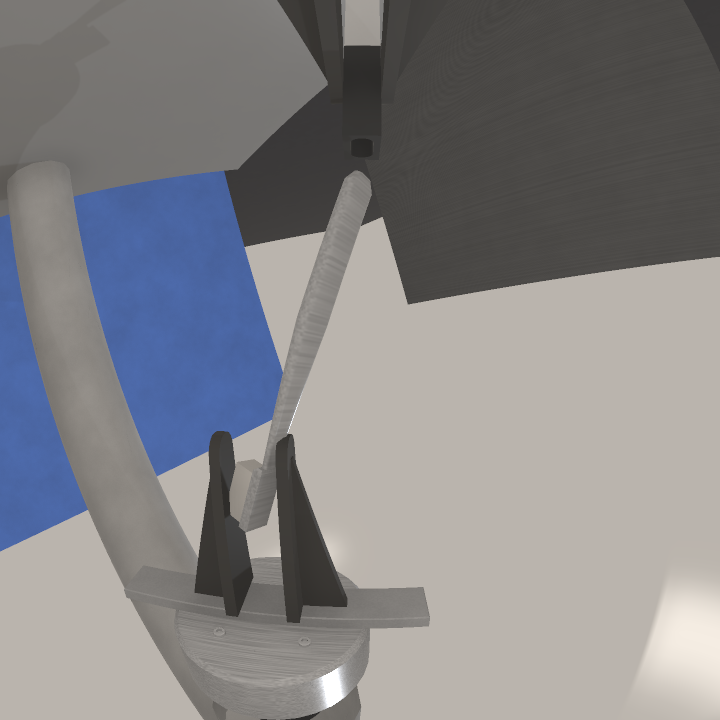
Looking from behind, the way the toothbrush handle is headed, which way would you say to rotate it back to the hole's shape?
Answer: Clockwise.
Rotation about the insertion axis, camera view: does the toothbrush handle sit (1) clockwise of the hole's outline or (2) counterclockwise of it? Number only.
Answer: 2
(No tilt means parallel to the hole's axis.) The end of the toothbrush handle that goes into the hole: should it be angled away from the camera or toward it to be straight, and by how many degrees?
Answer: Toward the camera, 2°
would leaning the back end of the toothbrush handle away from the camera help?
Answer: yes
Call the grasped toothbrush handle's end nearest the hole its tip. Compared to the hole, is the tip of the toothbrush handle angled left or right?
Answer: Right.
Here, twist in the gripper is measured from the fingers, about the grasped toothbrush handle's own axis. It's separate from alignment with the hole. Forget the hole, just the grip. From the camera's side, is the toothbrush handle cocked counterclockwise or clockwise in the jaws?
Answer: counterclockwise
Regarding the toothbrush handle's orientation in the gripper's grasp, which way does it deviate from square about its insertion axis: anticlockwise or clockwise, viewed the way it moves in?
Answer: Anticlockwise
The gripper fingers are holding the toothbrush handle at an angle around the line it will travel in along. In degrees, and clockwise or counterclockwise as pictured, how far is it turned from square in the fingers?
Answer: 30 degrees, counterclockwise
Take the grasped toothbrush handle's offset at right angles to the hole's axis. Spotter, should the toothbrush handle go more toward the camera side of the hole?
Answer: Yes
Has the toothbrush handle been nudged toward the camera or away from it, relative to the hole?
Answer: Away from it
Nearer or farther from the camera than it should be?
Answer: farther
